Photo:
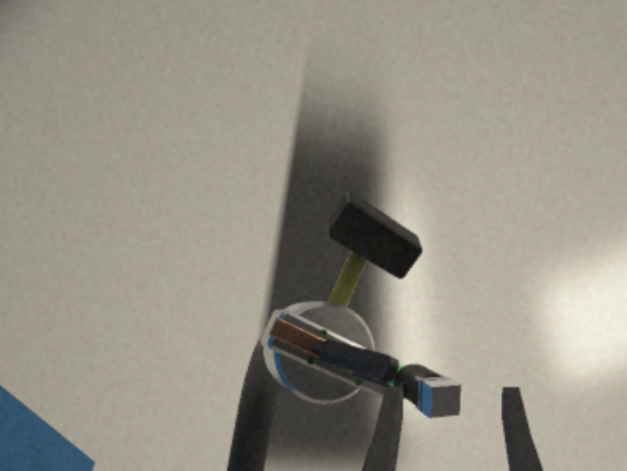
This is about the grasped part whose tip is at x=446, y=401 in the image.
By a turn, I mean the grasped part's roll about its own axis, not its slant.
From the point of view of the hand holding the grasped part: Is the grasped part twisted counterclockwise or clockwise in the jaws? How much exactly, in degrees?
28° clockwise

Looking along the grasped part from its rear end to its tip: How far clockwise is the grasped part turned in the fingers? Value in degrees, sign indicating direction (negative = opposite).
28
